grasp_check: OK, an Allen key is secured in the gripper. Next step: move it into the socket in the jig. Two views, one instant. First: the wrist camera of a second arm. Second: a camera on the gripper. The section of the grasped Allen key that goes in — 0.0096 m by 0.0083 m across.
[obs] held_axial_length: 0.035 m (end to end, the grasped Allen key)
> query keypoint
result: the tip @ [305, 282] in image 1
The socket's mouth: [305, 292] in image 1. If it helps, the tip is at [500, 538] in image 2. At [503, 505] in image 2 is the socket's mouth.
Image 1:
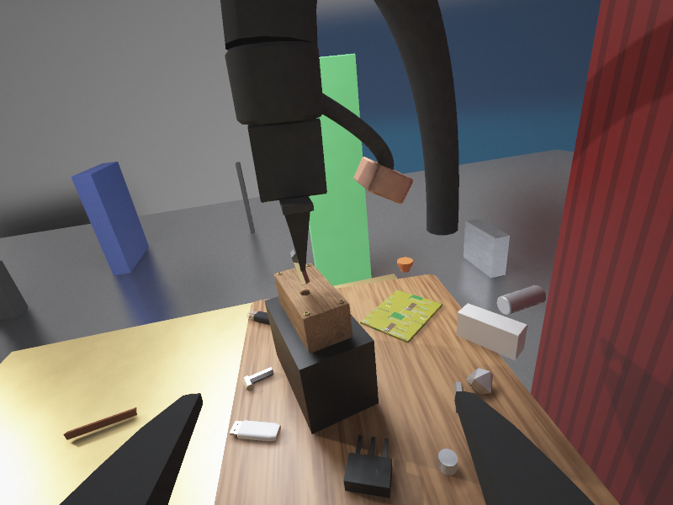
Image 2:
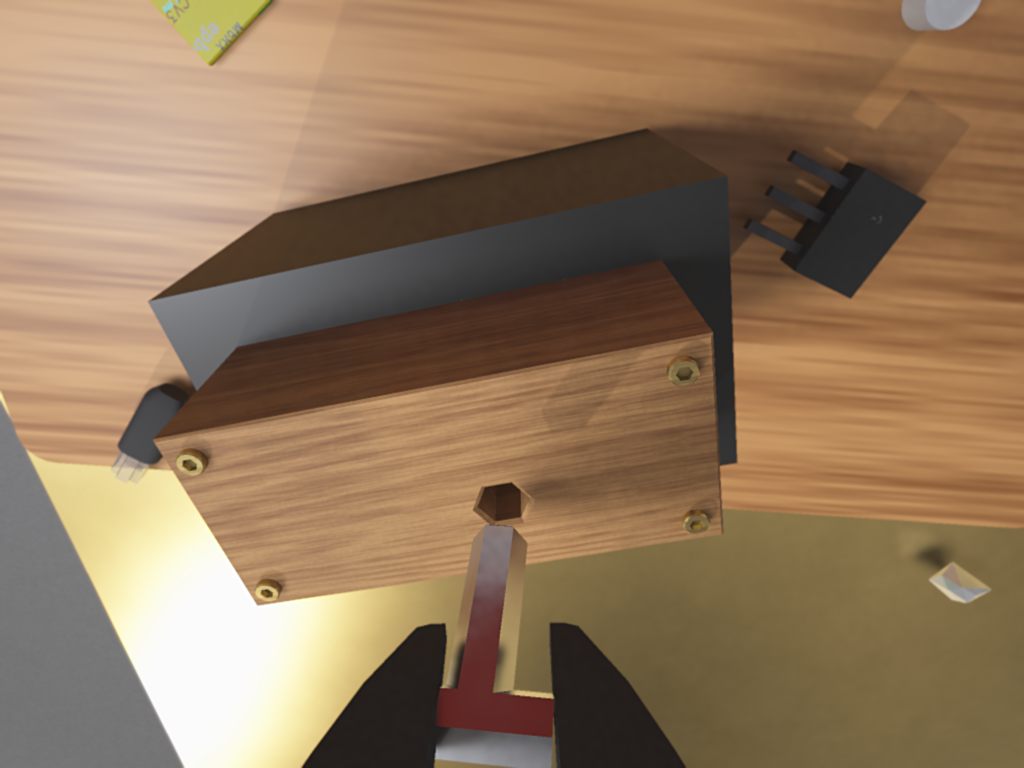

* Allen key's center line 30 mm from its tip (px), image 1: [295, 255]
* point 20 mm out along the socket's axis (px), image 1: [302, 274]
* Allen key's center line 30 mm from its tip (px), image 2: [475, 719]
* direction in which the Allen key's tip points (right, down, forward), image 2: [0.10, -0.63, 0.77]
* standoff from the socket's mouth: 11 mm
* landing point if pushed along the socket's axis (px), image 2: [501, 498]
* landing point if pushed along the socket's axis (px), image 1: [307, 291]

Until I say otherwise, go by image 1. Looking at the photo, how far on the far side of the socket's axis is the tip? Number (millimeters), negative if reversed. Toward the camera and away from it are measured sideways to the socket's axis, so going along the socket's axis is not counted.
0

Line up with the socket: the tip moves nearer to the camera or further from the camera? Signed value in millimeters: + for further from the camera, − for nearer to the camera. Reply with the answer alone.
0

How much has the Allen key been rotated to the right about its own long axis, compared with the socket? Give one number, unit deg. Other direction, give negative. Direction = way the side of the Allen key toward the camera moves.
-11

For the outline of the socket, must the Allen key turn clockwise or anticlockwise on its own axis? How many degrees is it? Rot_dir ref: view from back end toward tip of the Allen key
anticlockwise, 11 degrees

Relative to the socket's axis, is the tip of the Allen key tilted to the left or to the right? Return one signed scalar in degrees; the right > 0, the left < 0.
+10

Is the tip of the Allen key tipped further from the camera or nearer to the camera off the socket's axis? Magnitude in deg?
nearer, 6 degrees

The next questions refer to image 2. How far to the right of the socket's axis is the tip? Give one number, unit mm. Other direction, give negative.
0
